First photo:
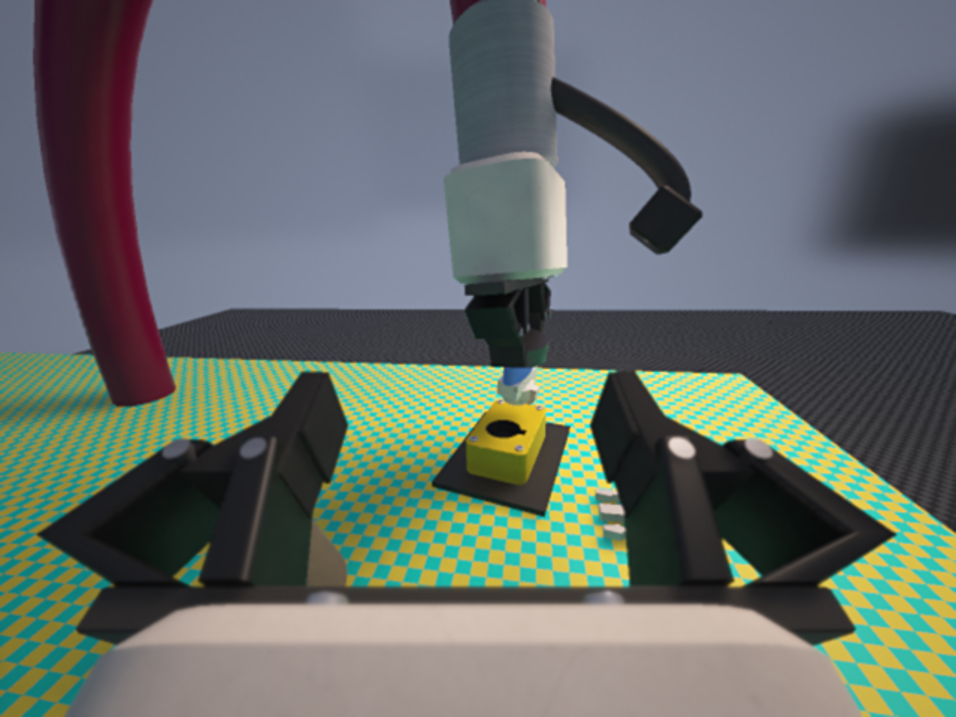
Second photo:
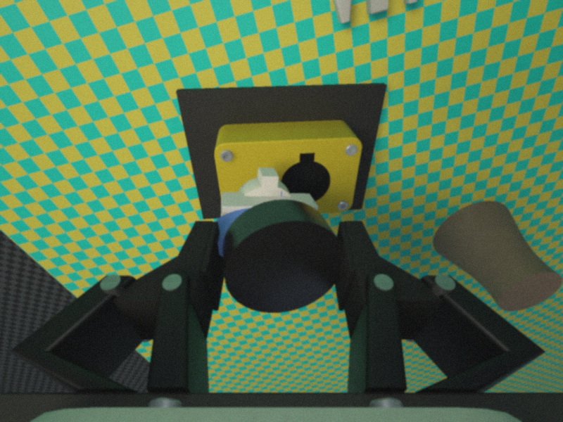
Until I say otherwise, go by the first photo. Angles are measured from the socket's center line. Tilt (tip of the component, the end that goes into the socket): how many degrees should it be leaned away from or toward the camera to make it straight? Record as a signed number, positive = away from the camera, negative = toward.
-9°
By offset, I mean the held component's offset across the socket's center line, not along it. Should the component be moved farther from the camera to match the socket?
No
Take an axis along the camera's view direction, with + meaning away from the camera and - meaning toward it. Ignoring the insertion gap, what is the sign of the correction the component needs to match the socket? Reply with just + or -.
-
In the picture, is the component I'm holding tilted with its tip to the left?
Yes
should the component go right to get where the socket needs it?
no
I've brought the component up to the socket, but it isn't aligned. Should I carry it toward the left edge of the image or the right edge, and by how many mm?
The left edge, 8.7 mm
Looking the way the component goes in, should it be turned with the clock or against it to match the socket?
Against it
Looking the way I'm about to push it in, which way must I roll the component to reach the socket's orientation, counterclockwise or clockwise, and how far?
Counterclockwise, 8°.
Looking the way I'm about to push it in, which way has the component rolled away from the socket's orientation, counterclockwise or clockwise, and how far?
Clockwise, 8°.
